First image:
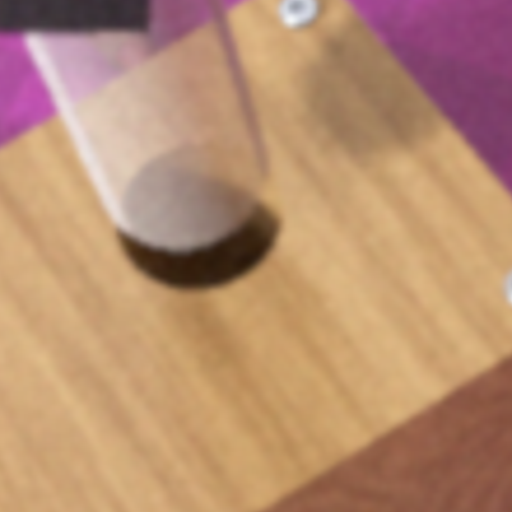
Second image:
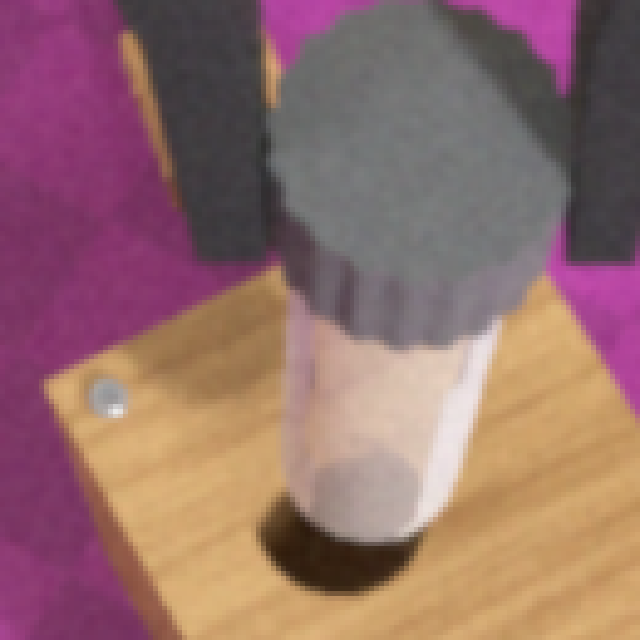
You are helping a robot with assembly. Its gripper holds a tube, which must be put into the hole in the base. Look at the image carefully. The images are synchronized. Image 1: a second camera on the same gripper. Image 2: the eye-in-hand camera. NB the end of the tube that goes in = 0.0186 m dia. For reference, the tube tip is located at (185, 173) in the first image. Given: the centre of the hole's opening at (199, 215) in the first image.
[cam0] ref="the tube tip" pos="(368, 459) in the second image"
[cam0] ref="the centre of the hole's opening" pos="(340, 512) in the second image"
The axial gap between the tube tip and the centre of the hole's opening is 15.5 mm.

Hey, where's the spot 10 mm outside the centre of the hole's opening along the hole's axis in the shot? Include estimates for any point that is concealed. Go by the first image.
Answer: (188, 173)

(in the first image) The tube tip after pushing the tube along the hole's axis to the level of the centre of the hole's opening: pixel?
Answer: (202, 240)

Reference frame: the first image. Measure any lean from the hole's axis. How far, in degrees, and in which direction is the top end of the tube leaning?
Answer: 3° to the left

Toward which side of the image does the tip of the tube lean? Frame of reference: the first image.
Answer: Right

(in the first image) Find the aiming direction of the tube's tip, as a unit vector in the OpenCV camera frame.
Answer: [0.22, 0.37, 0.90]

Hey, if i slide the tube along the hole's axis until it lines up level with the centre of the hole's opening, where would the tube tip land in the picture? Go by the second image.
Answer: (370, 511)

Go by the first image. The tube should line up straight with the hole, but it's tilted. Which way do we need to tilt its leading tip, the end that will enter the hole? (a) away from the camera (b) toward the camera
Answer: b

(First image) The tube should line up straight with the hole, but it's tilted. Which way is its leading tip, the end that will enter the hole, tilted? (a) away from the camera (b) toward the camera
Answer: a

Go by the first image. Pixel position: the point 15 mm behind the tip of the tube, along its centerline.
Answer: (160, 110)

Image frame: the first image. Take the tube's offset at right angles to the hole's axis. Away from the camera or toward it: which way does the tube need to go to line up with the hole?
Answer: away

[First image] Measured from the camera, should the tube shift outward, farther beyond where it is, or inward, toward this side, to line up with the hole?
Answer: Outward

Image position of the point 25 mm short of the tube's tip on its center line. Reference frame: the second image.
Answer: (383, 370)

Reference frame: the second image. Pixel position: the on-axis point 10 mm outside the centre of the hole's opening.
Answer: (338, 480)
